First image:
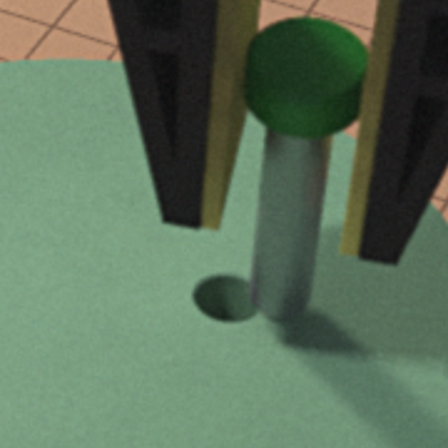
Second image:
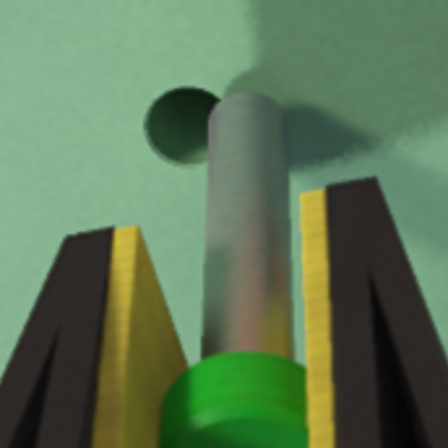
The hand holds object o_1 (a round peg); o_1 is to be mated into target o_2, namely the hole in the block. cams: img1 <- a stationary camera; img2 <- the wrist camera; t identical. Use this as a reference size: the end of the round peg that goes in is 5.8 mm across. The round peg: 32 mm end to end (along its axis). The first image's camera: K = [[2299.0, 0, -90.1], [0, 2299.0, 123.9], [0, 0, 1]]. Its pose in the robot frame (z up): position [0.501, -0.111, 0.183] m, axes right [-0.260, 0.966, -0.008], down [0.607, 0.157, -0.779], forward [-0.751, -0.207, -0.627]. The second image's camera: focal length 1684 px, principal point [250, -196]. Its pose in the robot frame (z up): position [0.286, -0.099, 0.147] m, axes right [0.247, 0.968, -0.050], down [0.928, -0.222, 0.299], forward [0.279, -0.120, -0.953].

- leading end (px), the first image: [279, 292]
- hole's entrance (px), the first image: [229, 297]
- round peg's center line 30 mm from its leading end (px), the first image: [306, 72]
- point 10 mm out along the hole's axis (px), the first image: [237, 216]
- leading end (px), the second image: [248, 124]
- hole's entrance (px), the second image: [189, 127]
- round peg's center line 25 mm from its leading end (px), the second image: [247, 383]
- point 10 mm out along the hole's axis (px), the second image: [177, 197]
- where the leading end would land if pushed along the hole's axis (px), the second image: [249, 114]
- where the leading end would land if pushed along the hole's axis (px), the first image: [278, 305]
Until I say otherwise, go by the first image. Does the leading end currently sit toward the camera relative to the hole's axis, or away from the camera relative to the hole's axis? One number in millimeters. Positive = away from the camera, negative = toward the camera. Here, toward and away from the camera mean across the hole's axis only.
-0.2
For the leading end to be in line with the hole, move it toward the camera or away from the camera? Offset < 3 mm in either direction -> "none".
none
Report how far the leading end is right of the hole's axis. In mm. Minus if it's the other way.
+4.6
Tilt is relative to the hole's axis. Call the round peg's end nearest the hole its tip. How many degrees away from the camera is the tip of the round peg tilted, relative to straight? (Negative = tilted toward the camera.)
10°
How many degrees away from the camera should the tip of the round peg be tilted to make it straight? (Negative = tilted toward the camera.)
-10°
